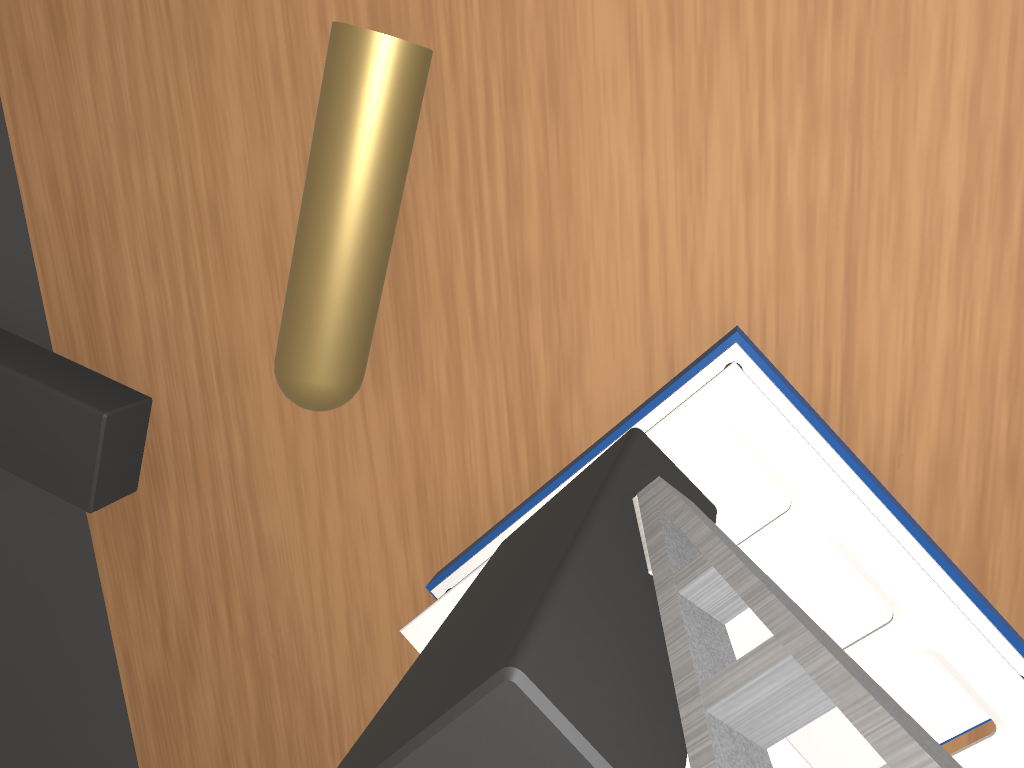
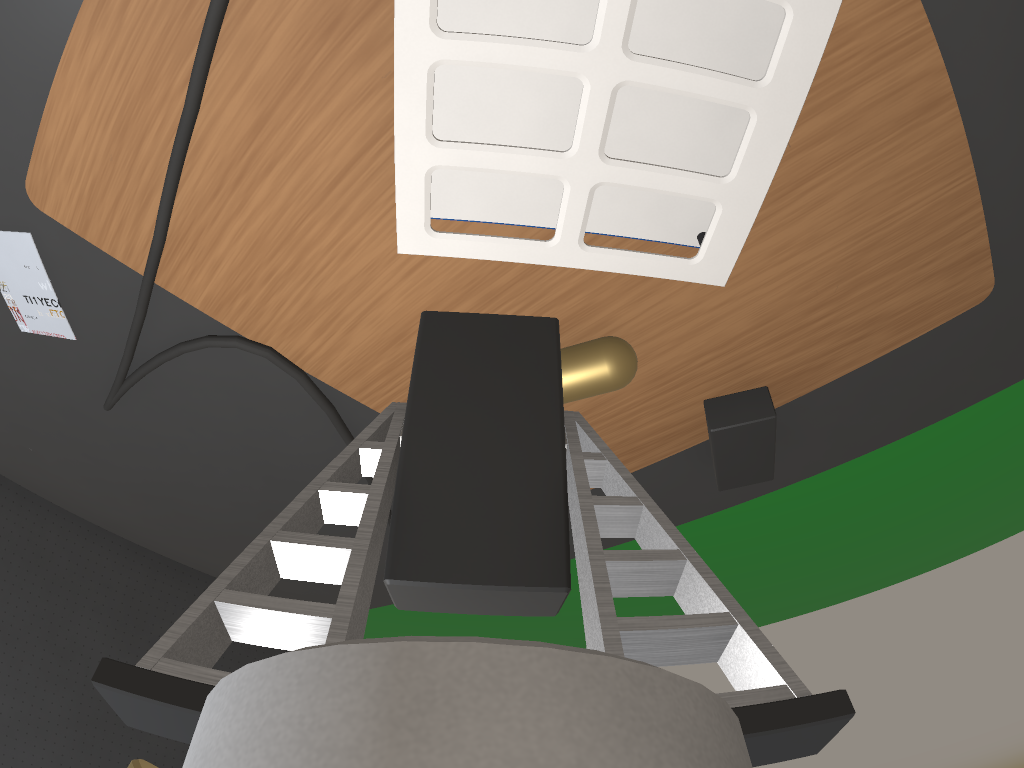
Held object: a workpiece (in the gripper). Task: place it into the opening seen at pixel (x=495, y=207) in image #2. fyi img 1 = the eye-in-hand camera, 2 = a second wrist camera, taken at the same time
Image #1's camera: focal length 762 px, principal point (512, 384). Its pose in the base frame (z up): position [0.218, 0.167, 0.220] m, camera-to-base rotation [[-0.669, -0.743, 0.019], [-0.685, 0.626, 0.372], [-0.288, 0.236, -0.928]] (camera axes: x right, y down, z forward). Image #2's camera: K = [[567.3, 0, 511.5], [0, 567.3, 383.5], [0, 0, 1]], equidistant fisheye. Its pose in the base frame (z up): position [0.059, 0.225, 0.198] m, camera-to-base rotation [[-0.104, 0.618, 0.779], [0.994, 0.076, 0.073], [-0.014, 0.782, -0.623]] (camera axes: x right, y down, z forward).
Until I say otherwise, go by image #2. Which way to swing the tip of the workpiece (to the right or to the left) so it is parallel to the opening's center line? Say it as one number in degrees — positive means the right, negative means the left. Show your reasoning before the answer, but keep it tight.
Tip at (488, 338)
50 mm back along its center line: (481, 483)
If it were straight, that would be at (481, 482)
The difference has a component of 0.4 px to the right
At about 3.92 px/mm, that's 0.4 / 3.92 = 0.1 mm
Its back end leans asin(0.1 / 50) = 0° that way
So: 0
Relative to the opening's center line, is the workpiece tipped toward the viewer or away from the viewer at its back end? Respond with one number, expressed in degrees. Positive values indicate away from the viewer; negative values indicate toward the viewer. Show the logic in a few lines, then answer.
If it were straight, the workpiece would be seen about 47° from end-on
It's seen about 48° from end-on
Its back end leans 48 - 47 = 1° away from the viewer, so its tip points toward the viewer
So: 1
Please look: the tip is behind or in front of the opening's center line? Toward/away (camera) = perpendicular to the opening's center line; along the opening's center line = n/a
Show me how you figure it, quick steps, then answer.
Image #2: tip at (488, 338), opening at (495, 207)
Image #1: tip at (603, 528), opening at (690, 516)
Let g be the gap along the axis, d the offset away from image #2's camera, and s the offset to the right in image #2
s ≈ 0.6 mm
In image #2 it looks 39.9 mm out along the axis: 0.56 g + 0.83 d = 39.9
In image #1 it looks 5.9 mm out along the axis: 0.4 g - 0.56 d + 0.72 s = 5.9
Solving: g = 41.6 mm, d = 20.0 mm
So: behind
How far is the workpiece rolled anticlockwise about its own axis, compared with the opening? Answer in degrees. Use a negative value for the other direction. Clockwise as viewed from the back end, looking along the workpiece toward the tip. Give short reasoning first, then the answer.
Across its tip, its midline runs from (425, 335) to (552, 341)
Matched to the opening, that would run from (425, 333) to (551, 343)
So it's rolled about 2° anticlockwise
So: 2
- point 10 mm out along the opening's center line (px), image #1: (687, 533)
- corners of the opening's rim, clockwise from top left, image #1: (592, 526), (723, 425), (797, 506), (659, 600)
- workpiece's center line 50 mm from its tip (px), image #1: (538, 671)
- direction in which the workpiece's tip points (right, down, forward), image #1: [0.30, -0.23, 0.93]
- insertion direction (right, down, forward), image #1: [0.29, -0.24, 0.93]
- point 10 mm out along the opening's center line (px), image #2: (493, 224)
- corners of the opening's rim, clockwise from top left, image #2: (430, 169), (565, 181), (553, 244), (429, 233)
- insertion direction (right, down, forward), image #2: [0.01, -0.78, 0.62]
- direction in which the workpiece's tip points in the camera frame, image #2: [0.01, -0.79, 0.61]
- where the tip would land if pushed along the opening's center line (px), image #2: (493, 254)
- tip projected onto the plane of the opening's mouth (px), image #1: (633, 460)
